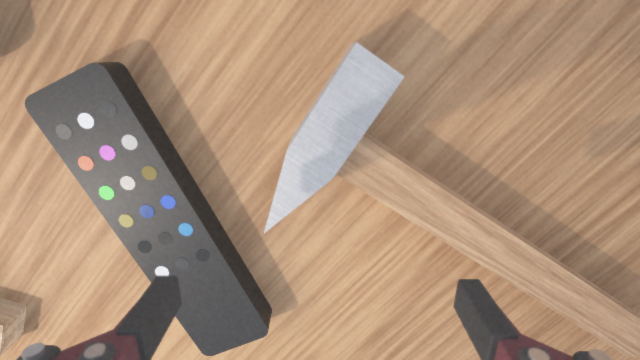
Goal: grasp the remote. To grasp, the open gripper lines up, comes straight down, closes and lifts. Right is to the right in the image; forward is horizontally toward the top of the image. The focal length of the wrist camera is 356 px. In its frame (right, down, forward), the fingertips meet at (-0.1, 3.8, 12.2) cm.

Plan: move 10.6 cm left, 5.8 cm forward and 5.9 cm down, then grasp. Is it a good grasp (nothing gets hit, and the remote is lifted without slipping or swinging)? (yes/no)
yes

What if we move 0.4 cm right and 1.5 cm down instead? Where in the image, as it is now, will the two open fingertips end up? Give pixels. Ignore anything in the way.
(205, 265) and (451, 268)

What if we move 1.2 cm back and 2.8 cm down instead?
(208, 273) and (428, 276)
